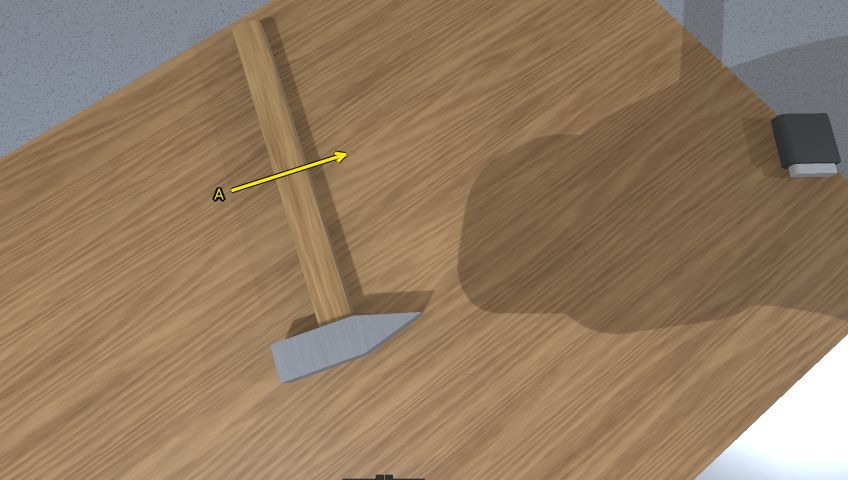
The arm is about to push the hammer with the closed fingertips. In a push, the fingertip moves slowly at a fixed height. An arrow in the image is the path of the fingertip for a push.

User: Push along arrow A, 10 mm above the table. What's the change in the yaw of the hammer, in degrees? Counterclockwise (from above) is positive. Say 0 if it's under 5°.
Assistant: -29
